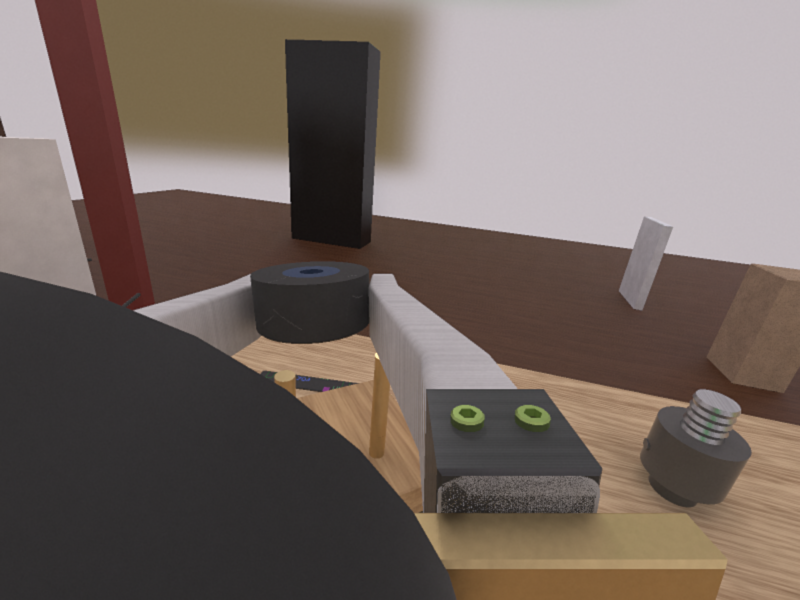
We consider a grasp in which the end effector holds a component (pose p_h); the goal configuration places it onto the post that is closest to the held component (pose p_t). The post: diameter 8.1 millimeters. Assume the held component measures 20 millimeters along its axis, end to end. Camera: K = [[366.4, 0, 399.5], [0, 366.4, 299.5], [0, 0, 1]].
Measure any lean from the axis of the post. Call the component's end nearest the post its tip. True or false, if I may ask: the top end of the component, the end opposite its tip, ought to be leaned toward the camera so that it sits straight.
True
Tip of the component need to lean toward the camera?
No
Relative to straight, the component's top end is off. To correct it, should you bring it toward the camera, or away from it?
toward
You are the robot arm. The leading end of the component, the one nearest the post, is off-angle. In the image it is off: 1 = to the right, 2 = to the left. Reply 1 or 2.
1
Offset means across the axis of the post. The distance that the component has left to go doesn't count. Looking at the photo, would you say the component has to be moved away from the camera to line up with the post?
Yes
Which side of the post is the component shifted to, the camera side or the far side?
The camera side, 6.2 mm.
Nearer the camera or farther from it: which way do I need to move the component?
Farther from it.
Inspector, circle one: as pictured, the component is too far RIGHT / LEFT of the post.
Right
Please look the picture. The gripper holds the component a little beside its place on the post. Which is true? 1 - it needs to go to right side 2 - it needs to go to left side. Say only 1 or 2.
2
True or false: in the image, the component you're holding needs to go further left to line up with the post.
True
